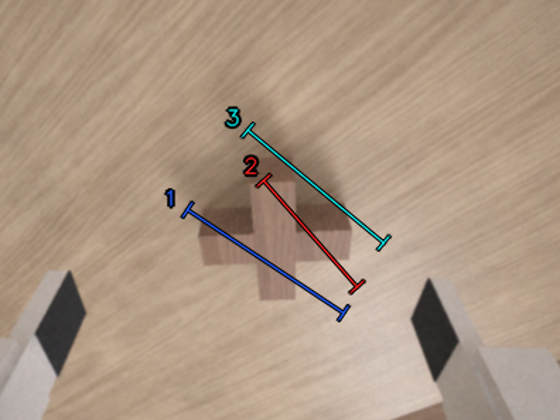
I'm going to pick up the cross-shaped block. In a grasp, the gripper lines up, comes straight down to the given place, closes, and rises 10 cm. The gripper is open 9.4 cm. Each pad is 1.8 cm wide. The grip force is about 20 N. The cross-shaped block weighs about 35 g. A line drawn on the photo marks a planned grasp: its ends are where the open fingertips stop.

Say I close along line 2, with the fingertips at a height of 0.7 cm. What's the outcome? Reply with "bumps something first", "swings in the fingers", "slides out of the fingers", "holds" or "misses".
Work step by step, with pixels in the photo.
Open fingertips: (263, 180) and (357, 286)
Way in: a finger hits the cross-shaped block at (279, 189).
Answer: bumps something first
